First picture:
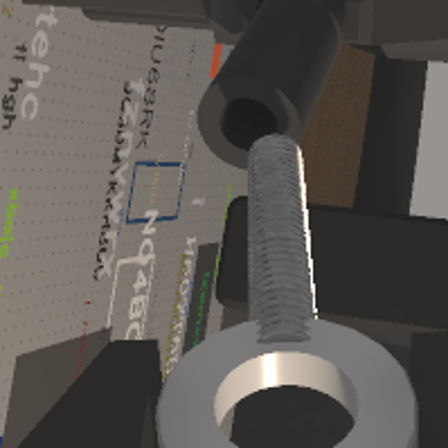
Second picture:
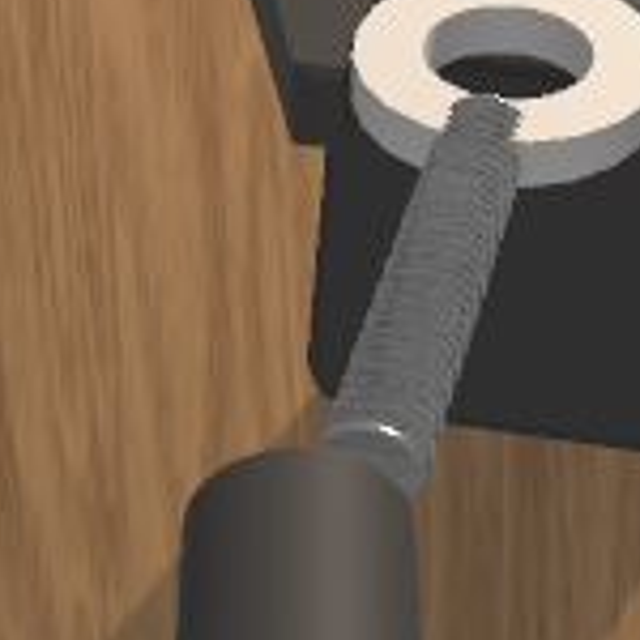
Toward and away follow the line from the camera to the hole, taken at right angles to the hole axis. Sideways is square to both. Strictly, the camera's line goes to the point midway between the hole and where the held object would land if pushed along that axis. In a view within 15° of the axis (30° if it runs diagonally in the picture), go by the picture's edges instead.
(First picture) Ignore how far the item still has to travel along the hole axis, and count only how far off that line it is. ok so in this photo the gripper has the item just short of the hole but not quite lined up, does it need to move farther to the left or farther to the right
farther to the left
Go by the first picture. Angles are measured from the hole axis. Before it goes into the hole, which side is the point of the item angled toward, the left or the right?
It's angled toward the left.
